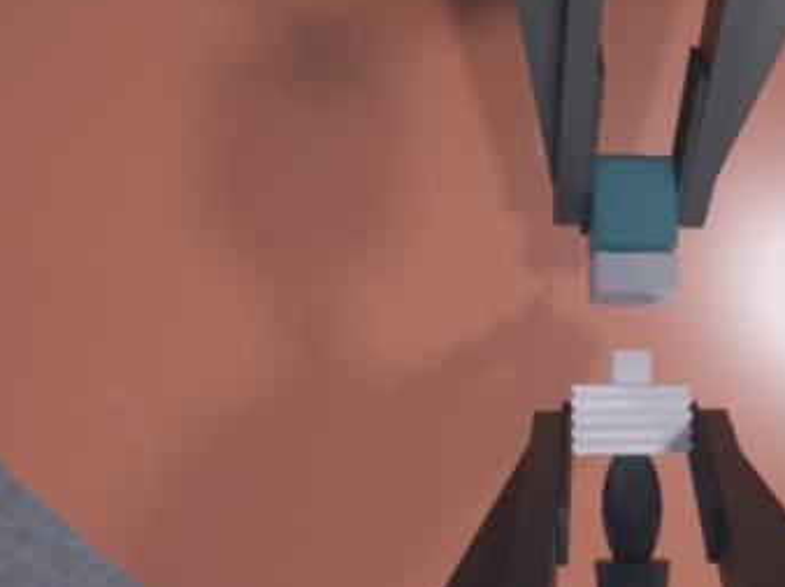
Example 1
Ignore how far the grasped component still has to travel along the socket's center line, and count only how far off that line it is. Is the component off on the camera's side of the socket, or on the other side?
the camera's side
